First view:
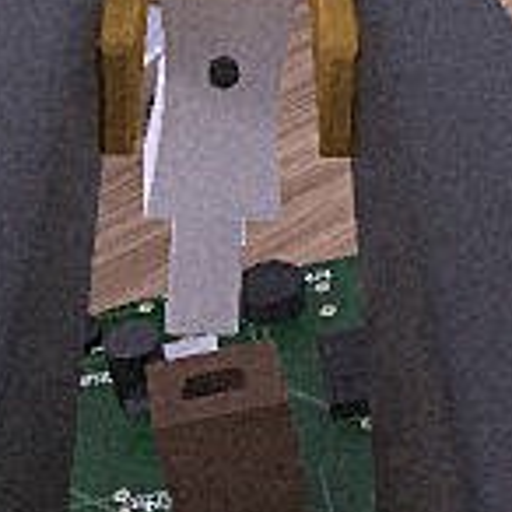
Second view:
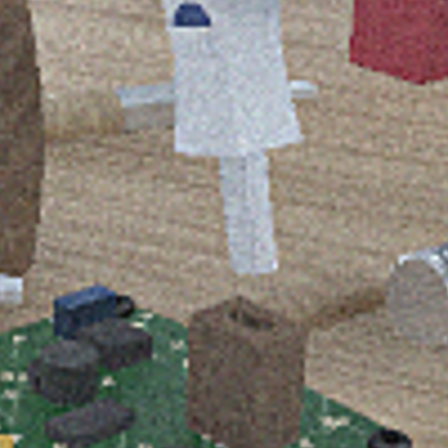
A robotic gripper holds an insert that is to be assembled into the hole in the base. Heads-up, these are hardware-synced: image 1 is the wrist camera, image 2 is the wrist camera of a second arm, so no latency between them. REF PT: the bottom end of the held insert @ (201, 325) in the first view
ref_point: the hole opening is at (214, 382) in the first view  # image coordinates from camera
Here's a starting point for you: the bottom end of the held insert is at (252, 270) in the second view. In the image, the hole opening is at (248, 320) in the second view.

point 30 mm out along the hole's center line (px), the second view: (264, 83)
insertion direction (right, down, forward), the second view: [-0.06, 0.85, 0.53]
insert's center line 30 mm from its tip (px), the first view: (221, 33)
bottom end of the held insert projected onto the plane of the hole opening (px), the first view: (214, 382)
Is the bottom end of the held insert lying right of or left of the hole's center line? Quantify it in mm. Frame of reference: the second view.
0 mm
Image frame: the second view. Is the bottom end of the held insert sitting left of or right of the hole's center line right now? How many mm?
0 mm
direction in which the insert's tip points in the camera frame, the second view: [0.11, 0.92, 0.38]
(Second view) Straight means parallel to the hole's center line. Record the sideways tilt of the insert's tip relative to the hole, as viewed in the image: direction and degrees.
Right, 10°
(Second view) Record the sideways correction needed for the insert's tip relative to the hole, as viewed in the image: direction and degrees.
Left, 10°
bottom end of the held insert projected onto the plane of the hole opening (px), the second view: (249, 320)
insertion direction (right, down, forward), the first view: [0.18, 0.87, 0.46]
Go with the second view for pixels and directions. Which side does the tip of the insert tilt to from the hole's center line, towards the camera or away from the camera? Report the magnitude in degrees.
towards, 10°
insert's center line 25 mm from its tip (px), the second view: (228, 61)
